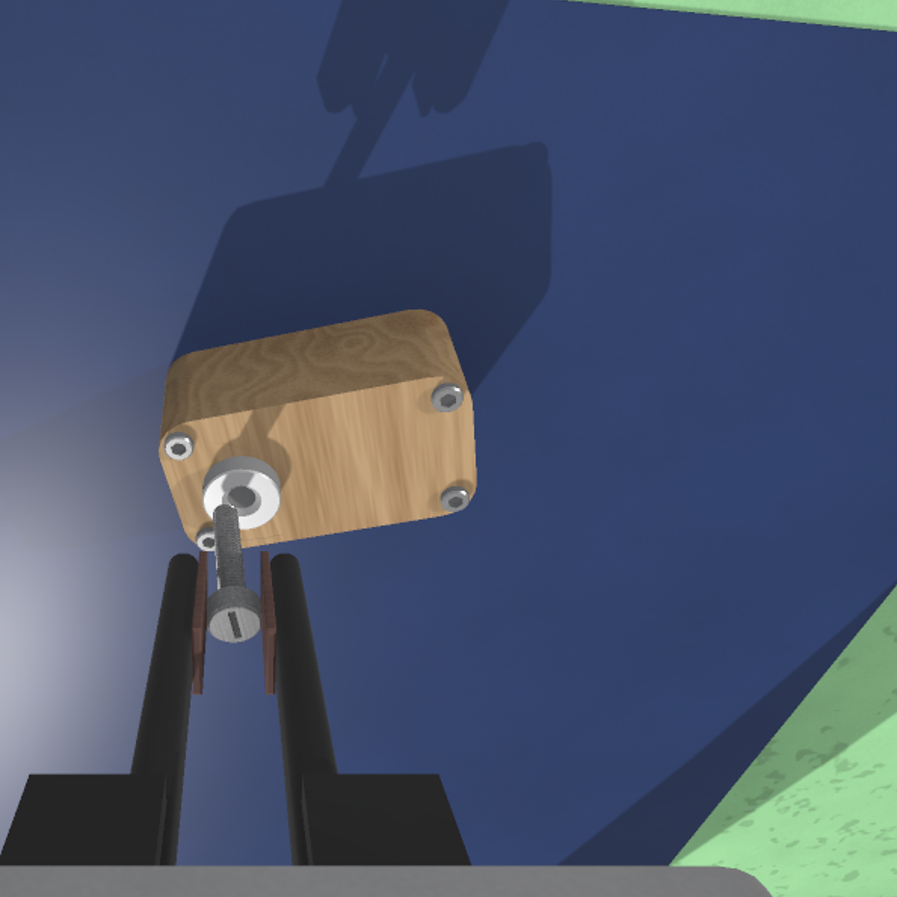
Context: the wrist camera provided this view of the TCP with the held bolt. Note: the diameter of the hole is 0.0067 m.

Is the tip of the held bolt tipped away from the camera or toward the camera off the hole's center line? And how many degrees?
1.2° away

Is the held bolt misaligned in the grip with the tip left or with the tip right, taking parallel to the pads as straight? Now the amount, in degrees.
3.6° left

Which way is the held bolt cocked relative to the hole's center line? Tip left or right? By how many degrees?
3.6° left

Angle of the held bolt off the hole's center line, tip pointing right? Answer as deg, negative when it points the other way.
-3.6

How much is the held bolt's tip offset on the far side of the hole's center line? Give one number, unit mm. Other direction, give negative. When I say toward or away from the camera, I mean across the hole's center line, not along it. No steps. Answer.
+0.5
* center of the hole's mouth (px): (241, 501)
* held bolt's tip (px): (225, 513)
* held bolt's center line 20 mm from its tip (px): (230, 572)
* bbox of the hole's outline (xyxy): [227, 490, 255, 512]
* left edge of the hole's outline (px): (227, 501)
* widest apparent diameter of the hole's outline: 28 px
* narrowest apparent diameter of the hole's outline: 22 px
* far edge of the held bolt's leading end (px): (225, 522)
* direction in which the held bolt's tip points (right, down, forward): [-0.06, -0.66, 0.75]
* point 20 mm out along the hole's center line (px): (242, 560)
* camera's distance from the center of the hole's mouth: 21.2 cm
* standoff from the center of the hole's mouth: 3.7 mm
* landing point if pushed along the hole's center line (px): (225, 503)
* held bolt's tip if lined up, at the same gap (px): (241, 511)
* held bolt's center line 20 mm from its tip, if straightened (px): (224, 573)
